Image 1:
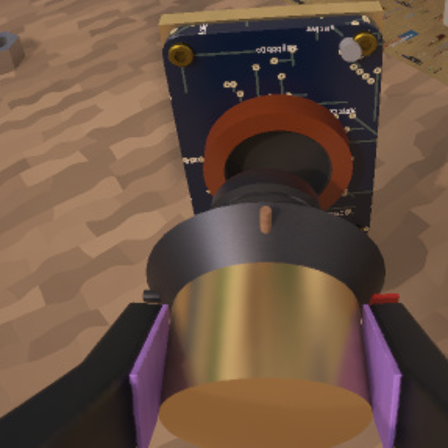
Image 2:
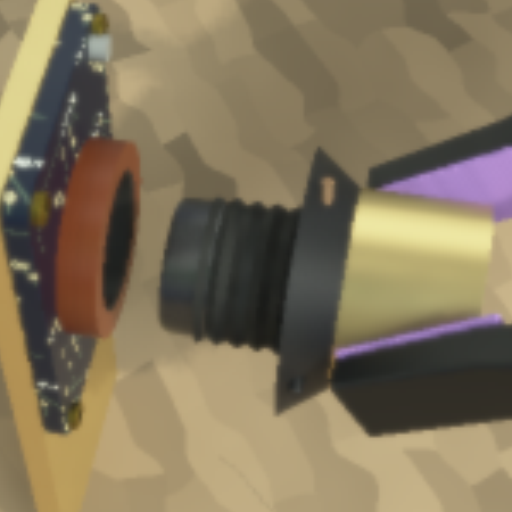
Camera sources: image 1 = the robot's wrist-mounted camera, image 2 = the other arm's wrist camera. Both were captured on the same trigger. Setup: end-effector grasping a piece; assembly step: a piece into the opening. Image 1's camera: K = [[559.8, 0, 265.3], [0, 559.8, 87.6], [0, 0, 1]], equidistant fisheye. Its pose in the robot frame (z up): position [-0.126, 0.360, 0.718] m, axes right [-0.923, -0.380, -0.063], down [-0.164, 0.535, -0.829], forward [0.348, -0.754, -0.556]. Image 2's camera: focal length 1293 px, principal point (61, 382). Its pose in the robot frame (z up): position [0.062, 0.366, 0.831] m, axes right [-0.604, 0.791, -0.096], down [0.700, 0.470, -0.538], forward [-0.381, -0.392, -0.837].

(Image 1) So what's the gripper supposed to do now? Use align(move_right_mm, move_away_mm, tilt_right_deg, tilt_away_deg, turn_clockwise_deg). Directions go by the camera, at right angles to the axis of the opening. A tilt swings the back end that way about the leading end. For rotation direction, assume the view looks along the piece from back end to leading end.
align(3.8, -0.8, 1, 1, 0)

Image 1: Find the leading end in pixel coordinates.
(265, 206)

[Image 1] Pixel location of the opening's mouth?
(278, 172)

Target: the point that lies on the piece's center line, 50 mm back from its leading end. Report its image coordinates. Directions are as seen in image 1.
(265, 367)

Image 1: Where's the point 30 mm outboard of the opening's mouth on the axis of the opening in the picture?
(281, 252)

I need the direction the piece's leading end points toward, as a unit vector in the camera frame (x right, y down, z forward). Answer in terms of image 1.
[0.00, -0.55, 0.84]

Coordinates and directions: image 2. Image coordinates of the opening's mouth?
(119, 241)

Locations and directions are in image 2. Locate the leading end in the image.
(173, 264)

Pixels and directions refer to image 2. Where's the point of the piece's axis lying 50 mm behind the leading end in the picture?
(407, 298)

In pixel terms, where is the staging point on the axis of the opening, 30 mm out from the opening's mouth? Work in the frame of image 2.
(254, 259)

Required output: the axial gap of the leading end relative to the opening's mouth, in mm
12.9 mm

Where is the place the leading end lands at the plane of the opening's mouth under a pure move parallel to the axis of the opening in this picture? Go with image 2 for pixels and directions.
(115, 256)

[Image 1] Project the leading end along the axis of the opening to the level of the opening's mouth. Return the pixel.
(265, 175)
